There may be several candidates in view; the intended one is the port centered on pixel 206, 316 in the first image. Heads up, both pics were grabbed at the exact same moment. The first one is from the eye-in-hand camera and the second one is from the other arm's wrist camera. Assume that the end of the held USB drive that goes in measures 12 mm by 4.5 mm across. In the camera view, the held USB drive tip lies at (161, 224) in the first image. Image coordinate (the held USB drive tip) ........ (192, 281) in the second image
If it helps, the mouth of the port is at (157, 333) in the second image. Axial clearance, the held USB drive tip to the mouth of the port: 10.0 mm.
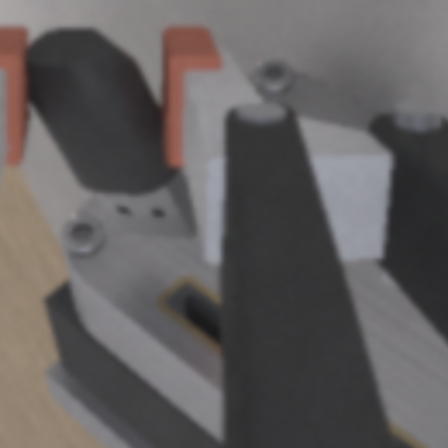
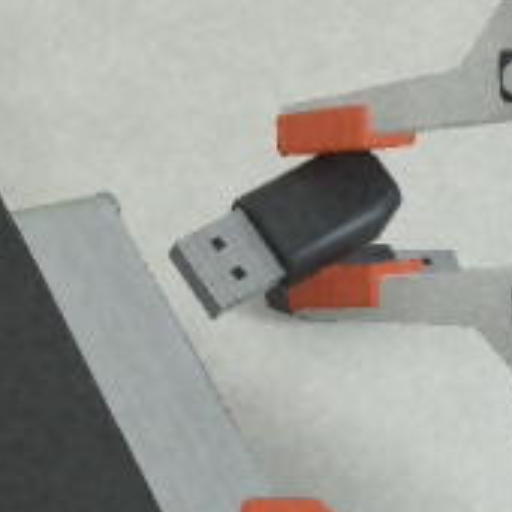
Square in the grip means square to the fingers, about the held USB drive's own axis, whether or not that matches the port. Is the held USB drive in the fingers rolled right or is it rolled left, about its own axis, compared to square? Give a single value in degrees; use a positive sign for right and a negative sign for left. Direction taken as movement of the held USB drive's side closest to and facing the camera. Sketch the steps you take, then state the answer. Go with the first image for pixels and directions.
Across its leading end, its midline runs from (123, 221) to (200, 227)
Square in the fingers, that would run from (120, 235) to (202, 213)
So it's rolled about 24° left
So: -24

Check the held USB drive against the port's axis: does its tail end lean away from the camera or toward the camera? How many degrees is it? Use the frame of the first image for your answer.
5° away

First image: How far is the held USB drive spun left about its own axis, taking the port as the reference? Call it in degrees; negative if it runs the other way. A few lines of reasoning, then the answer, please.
Across its leading end, its midline runs from (123, 221) to (200, 227)
Matched to the port, that would run from (133, 208) to (190, 241)
So it's rolled about 24° right
So: -24

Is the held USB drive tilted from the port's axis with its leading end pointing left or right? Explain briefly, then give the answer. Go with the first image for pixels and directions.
Leading end at (161, 224)
30 mm back along its center line: (76, 71)
If it were straight, that would be at (143, 73)
The difference has a component of 66.7 px left
At about 8.35 px/mm, that's 66.7 / 8.35 = 8.0 mm
Its tail end leans asin(8.0 / 30) = 15° that way, so its leading end points right
So: Right

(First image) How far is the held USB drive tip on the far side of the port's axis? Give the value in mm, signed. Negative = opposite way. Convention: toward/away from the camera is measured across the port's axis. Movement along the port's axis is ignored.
+9.4

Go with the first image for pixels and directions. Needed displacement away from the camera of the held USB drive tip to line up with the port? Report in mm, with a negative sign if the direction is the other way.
-9.4
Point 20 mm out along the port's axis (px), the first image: (201, 232)
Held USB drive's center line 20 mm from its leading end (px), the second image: (303, 221)
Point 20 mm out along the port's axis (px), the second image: (289, 305)
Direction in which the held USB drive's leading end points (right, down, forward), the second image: [-0.86, 0.45, -0.23]
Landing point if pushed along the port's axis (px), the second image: (128, 295)
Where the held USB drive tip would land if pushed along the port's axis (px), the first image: (165, 265)

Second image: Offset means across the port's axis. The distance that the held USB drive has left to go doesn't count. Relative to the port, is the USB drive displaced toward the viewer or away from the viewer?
Away from the viewer

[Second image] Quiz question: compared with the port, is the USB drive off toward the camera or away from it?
Away from it
